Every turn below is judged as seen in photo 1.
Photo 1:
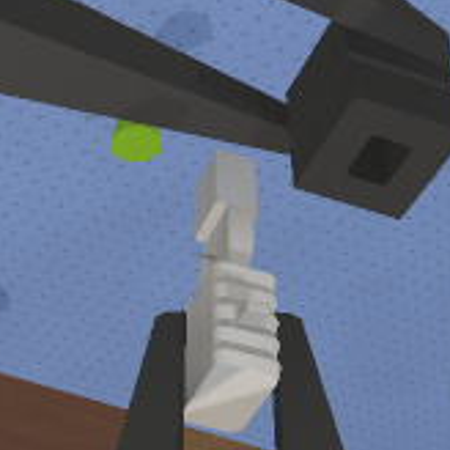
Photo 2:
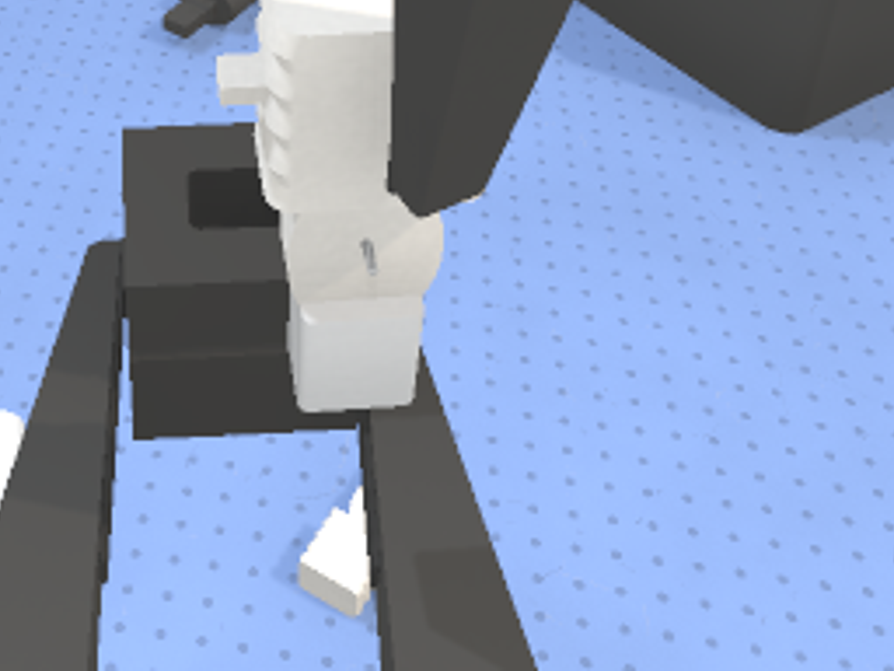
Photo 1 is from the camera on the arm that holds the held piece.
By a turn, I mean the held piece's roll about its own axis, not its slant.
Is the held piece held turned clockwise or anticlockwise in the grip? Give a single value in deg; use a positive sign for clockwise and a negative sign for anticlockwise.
22
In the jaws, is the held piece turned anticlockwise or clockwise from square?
Clockwise
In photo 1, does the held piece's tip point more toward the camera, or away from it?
Away
